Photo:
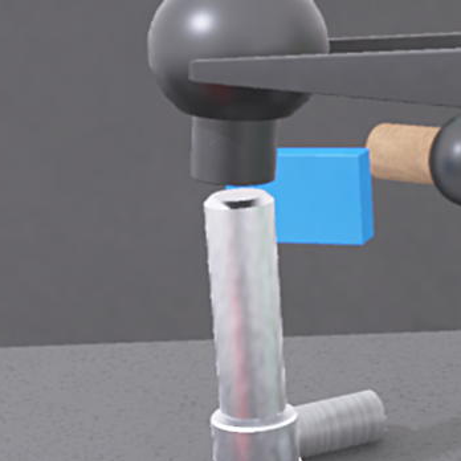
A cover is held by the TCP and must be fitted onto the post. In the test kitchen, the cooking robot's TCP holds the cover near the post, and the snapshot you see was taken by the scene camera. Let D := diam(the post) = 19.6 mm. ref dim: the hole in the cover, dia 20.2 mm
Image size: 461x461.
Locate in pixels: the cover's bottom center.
(233, 177)
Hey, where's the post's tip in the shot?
(238, 194)
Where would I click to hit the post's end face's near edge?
(238, 200)
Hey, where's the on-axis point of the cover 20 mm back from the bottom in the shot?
(236, 105)
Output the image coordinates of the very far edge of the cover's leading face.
(233, 167)
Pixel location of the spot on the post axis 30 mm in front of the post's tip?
(230, 88)
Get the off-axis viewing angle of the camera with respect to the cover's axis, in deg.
77 deg
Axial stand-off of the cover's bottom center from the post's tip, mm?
6.2 mm
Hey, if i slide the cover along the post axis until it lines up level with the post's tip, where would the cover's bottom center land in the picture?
(235, 199)
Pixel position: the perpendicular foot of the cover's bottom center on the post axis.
(236, 173)
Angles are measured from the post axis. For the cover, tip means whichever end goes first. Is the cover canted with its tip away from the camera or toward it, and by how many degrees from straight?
Tip away from the camera, 2°
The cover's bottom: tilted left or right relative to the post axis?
left
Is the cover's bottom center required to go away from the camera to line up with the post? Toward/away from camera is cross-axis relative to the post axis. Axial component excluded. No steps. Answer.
yes
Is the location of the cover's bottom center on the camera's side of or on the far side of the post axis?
camera's side
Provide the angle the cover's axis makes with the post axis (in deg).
6 deg
